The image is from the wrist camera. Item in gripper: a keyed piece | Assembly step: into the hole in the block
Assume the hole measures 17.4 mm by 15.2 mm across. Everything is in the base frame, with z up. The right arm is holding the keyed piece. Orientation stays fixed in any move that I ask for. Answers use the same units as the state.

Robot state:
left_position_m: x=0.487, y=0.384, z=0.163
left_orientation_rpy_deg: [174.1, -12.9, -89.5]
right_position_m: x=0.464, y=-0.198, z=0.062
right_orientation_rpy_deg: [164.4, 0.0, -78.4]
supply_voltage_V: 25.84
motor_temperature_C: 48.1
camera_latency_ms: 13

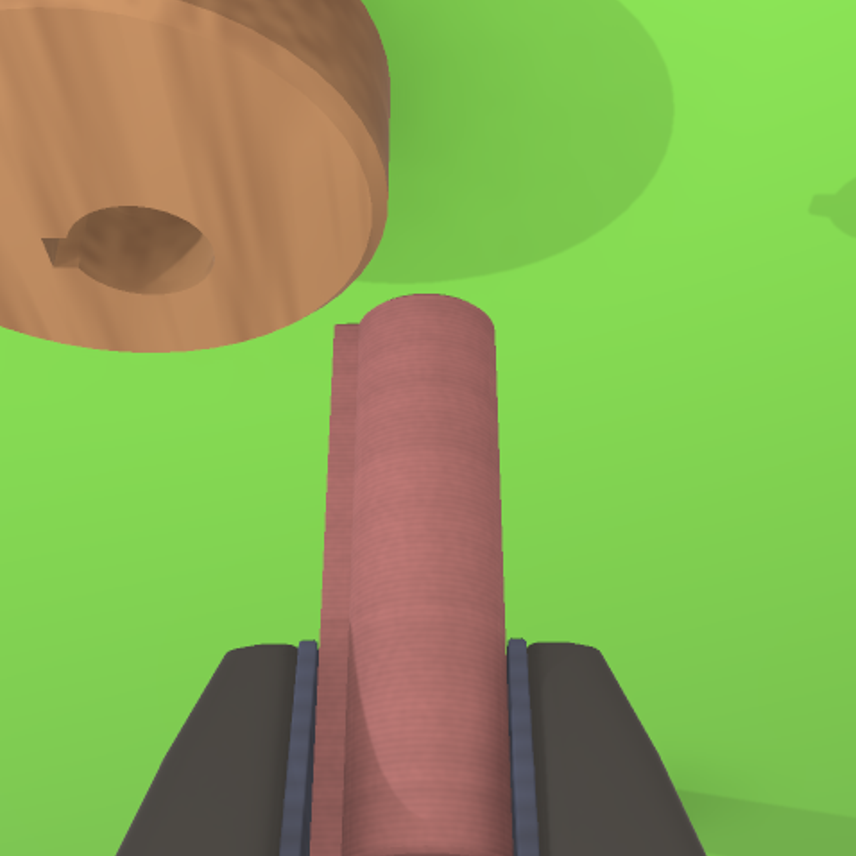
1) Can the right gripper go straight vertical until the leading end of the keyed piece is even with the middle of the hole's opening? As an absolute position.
x=0.464, y=-0.198, z=0.051

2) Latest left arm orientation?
[174.1, -12.9, -89.5]
